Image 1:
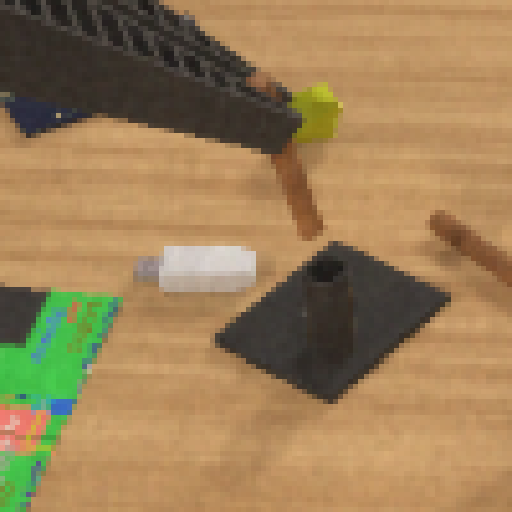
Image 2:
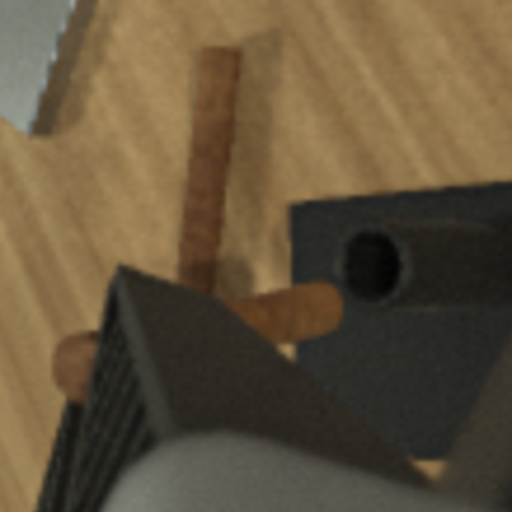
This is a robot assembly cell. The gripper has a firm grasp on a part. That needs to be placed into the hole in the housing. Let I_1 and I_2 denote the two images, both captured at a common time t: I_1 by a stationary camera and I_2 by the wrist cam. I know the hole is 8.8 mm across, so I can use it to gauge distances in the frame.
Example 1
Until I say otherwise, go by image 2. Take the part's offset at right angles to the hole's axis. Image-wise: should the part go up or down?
Up
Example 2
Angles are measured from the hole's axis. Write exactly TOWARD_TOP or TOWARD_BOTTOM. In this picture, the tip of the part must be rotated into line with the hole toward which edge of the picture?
TOWARD_BOTTOM
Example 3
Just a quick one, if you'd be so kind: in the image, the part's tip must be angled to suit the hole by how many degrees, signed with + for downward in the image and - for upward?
+6°
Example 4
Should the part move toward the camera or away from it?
toward
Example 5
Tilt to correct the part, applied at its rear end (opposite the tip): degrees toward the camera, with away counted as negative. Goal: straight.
-10°
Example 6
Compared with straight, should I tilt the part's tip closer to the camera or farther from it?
Closer to the camera.
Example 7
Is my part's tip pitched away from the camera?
Yes.
